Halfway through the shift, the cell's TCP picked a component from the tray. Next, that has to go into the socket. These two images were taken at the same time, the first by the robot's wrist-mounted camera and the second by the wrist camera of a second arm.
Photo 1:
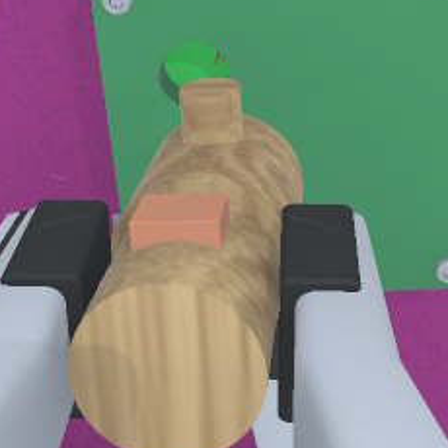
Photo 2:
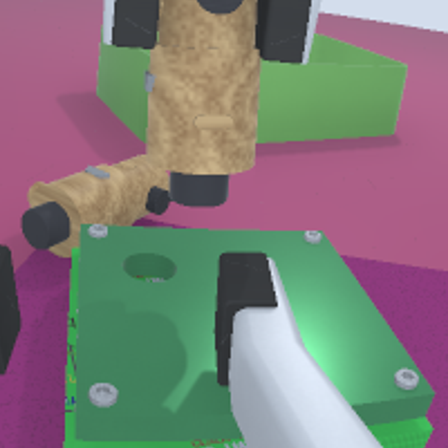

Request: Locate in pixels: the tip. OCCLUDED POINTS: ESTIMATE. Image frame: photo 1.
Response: (233, 161)

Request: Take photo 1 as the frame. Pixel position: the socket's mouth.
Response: (194, 76)

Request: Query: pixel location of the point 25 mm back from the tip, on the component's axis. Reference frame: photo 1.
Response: (213, 224)

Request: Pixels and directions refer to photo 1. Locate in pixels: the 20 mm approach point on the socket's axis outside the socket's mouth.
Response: (182, 121)

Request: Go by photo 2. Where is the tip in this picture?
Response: (198, 198)

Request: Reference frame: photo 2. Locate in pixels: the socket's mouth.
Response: (149, 266)

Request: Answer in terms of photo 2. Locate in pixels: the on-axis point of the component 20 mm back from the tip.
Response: (202, 120)

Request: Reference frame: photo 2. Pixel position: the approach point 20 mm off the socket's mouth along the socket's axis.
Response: (156, 202)

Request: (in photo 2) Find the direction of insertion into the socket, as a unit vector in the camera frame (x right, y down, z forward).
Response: [-0.11, 0.95, 0.29]

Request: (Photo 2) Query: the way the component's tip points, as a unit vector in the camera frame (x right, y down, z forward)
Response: [-0.04, 0.99, 0.17]

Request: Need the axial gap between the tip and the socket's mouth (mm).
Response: 24.7

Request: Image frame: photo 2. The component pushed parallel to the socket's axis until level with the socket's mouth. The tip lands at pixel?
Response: (187, 280)

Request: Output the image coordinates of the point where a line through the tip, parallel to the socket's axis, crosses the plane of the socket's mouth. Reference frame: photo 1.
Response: (241, 101)

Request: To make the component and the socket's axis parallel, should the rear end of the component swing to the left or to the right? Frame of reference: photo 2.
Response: Right

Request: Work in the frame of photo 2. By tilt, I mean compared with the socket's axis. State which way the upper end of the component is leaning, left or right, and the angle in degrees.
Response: Left, 4.0 degrees

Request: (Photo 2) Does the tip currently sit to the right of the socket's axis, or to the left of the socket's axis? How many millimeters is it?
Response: 10.6 mm right

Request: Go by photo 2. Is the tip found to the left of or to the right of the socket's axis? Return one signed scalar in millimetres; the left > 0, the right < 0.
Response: -10.6

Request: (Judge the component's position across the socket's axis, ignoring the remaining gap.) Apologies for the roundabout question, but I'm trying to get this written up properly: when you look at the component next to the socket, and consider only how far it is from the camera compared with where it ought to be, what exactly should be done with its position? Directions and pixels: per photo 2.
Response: Move it farther from the camera

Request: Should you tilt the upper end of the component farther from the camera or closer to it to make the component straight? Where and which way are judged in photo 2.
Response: closer

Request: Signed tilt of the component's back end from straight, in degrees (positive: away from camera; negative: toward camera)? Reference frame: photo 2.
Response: +7.1°

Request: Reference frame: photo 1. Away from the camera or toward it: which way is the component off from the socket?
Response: away

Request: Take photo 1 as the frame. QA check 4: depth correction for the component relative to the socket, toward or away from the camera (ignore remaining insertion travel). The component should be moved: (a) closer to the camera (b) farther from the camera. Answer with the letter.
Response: a

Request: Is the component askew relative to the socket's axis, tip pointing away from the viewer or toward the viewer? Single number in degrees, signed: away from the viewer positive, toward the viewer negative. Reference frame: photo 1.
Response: +6.7

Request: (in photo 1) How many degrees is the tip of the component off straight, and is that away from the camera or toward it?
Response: 6.7°, away from the camera
